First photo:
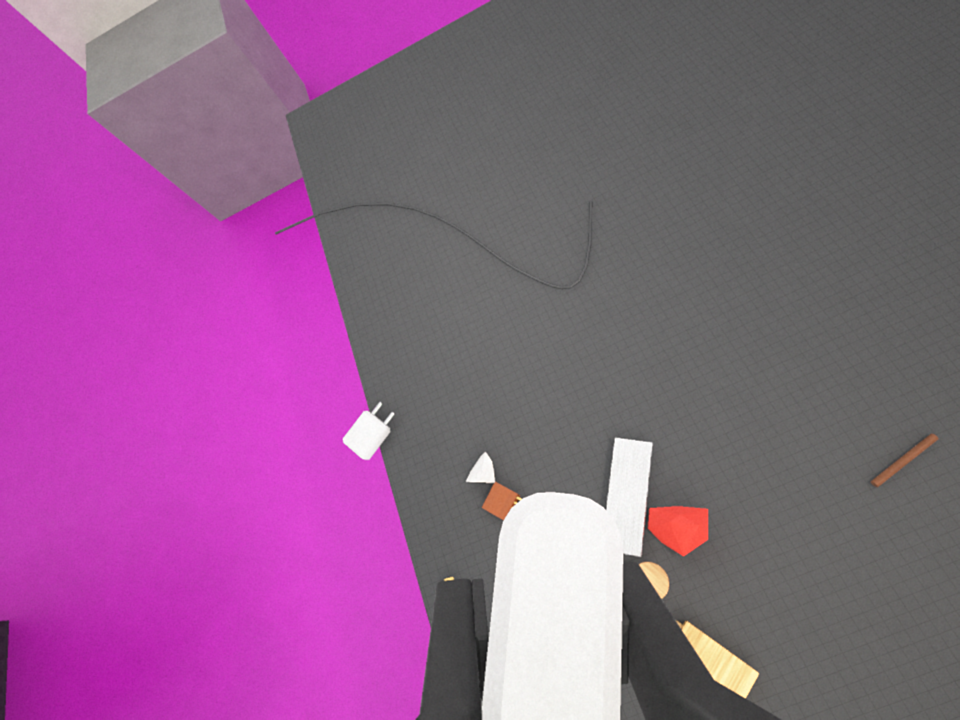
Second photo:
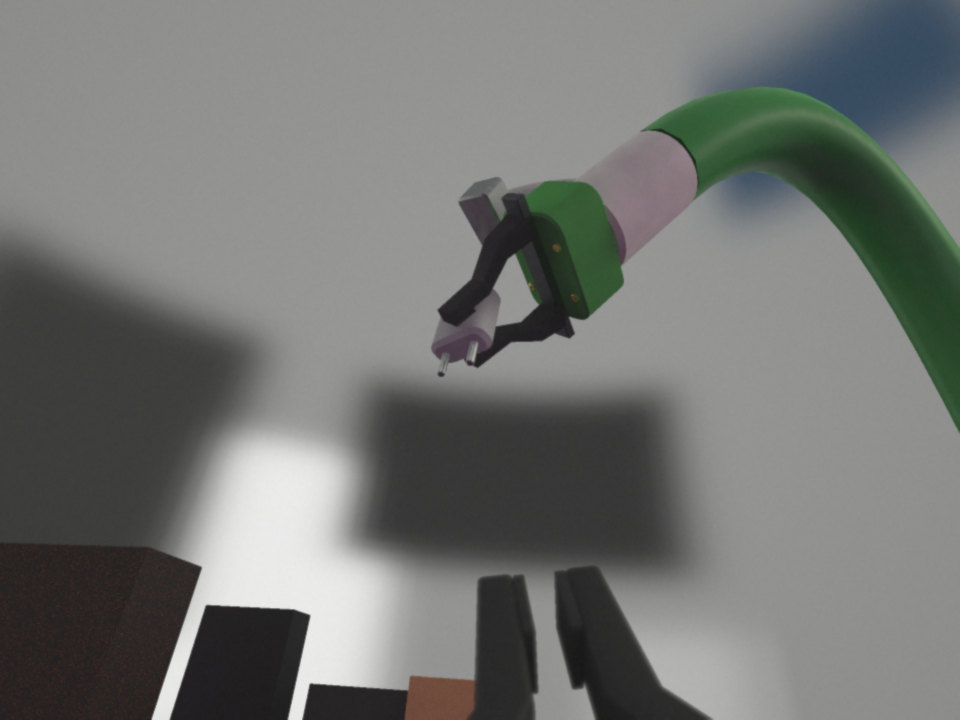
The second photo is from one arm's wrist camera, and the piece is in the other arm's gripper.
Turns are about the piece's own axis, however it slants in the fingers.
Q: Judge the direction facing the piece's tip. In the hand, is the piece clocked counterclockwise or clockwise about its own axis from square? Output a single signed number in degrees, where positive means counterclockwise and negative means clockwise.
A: 12

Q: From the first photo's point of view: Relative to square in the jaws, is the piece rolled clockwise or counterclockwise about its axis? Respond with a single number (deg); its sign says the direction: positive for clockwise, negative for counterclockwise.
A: 12

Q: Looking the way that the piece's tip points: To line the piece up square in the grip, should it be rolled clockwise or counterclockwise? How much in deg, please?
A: Counterclockwise, 12°

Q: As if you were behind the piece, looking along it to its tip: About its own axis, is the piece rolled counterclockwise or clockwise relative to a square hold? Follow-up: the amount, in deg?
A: Clockwise, 12°
